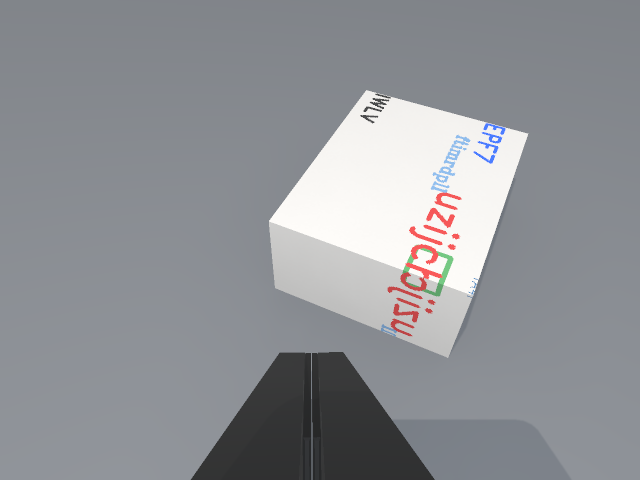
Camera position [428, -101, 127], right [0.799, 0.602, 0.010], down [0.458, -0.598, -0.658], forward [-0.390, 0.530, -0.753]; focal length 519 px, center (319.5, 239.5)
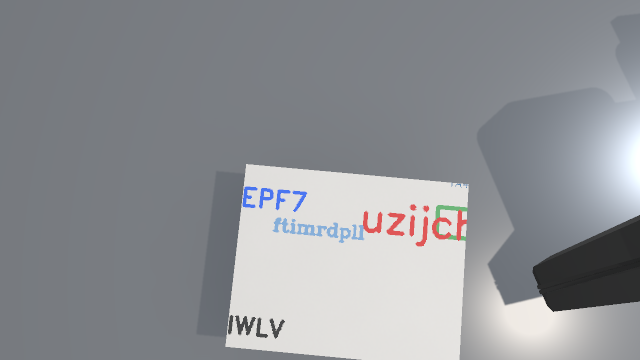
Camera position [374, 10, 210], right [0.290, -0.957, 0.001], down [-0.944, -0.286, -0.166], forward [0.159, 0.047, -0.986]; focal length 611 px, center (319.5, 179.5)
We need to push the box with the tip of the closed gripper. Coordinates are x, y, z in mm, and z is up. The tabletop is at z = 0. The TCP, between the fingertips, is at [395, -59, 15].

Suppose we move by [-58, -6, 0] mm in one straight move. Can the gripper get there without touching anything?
Yes

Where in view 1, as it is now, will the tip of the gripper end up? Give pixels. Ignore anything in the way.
[127, 279]

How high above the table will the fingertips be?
15 mm
